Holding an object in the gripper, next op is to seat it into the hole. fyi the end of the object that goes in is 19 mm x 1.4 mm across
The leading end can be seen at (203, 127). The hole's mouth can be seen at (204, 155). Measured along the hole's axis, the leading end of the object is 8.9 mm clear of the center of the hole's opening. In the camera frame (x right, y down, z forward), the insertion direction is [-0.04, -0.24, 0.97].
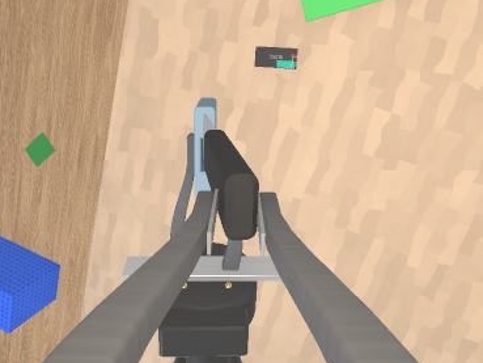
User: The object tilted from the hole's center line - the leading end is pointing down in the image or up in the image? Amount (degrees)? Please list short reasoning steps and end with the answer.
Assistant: Leading end at (203, 127)
50 mm back along its center line: (212, 147)
If it were straight, that would be at (197, 147)
The difference has a component of 0.5 px down in the image
At about 2.09 px/mm, that's 0.5 / 2.09 = 0.2 mm
Its rear end leans asin(0.2 / 50) = 0° that way
Answer: 0 degrees

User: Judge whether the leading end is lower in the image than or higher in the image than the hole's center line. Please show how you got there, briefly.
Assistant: Leading end at (203, 127), hole at (204, 155)
Gap along the axis ≈ 8.9 mm
Pushed straight in, it lands at (204, 125)
Its miss has a component of 30.1 px up in the image
Scale that way ≈ 1.58 px/mm
Offset = 30.1 / 1.58 = 19.1 mm
Answer: higher

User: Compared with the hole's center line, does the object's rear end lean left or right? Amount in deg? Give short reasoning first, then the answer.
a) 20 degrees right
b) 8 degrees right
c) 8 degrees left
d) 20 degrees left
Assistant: Leading end at (203, 127)
50 mm back along its center line: (212, 147)
If it were straight, that would be at (197, 147)
The difference has a component of 15.0 px right
At about 2.15 px/mm, that's 15.0 / 2.15 = 7.0 mm
Its rear end leans asin(7.0 / 50) = 8° that way, so its leading end points left
Answer: b
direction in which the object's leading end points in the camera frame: [-0.18, -0.24, 0.95]
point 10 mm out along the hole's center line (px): (203, 159)
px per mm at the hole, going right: 1.6
